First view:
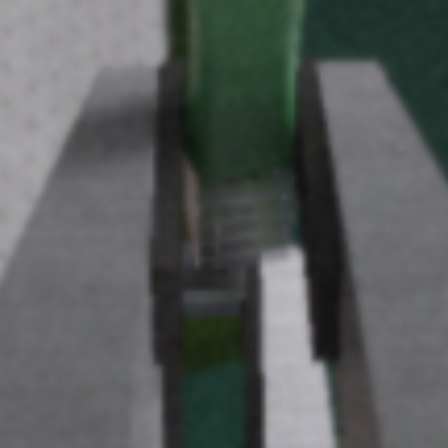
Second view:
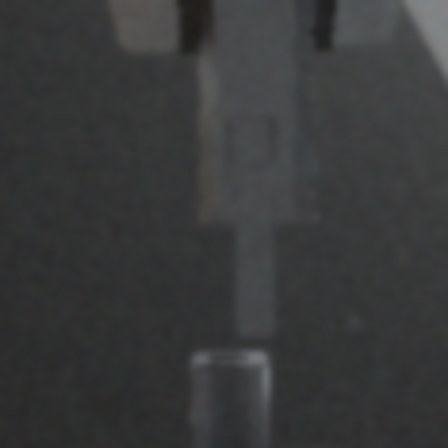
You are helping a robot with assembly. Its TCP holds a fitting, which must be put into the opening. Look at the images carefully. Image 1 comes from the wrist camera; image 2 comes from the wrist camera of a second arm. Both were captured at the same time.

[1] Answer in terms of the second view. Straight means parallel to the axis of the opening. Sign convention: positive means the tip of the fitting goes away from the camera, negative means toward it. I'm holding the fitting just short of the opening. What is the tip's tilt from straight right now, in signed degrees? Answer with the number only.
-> -10
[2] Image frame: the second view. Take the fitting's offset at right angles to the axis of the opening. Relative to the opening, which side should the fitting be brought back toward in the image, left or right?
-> Left
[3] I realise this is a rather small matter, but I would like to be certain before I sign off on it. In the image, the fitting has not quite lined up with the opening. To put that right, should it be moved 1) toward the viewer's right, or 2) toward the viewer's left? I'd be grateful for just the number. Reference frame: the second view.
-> 2
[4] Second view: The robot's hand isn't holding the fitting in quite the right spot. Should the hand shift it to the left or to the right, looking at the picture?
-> It should shift it to the left.
